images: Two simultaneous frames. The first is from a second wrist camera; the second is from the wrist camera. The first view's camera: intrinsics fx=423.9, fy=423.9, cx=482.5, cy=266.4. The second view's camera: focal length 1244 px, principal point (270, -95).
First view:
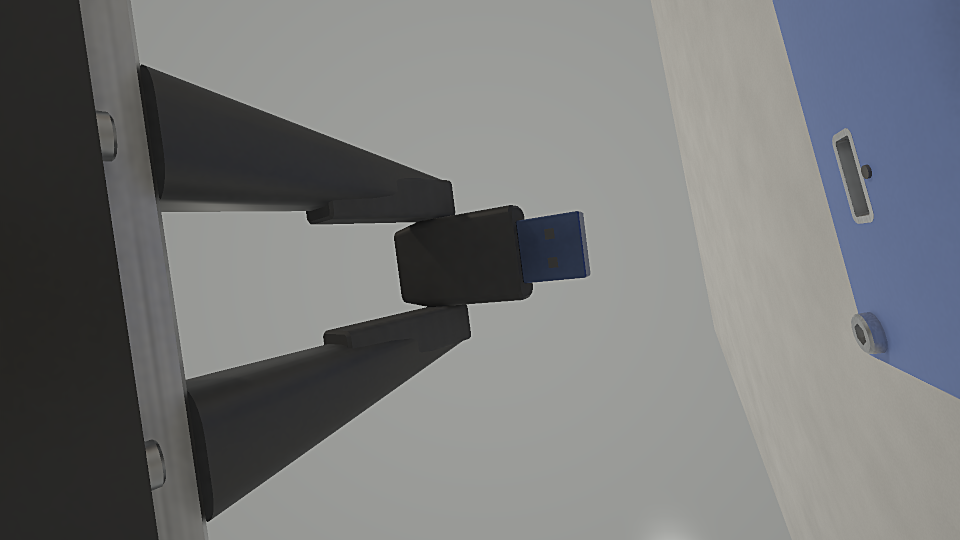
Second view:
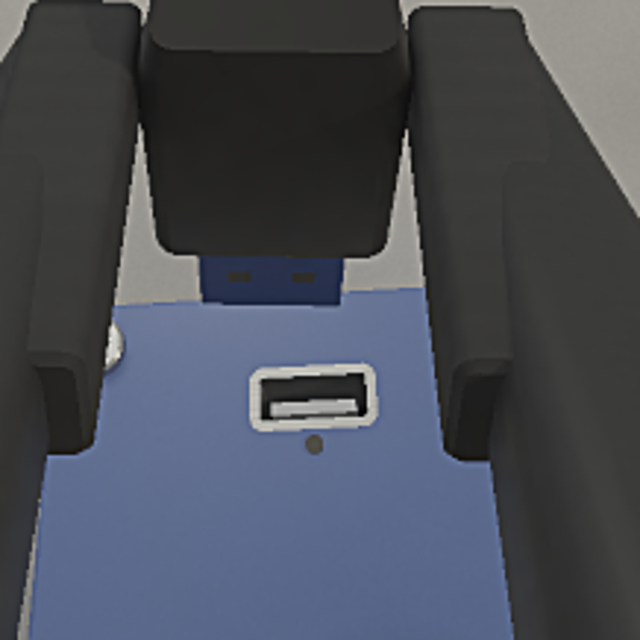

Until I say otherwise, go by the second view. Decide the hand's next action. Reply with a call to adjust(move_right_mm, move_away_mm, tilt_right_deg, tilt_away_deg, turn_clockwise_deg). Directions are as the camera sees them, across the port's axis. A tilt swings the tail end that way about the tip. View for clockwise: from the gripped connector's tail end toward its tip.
adjust(0.9, 2.8, -7, -1, -2)
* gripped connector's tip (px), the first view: (584, 243)
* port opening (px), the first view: (852, 177)
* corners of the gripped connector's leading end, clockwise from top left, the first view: (578, 210), (583, 211), (591, 275), (586, 277)
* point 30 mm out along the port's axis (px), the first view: (647, 228)
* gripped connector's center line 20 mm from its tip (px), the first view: (485, 256)
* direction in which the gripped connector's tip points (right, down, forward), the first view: [0.90, -0.10, -0.42]
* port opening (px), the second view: (312, 397)
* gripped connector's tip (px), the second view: (271, 281)
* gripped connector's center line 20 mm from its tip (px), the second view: (272, 164)
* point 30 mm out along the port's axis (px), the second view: (285, 296)
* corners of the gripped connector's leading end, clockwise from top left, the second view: (203, 256), (339, 258), (340, 307), (200, 305)
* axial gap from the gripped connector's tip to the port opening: 40.8 mm
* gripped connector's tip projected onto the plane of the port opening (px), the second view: (312, 423)
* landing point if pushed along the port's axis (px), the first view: (861, 174)
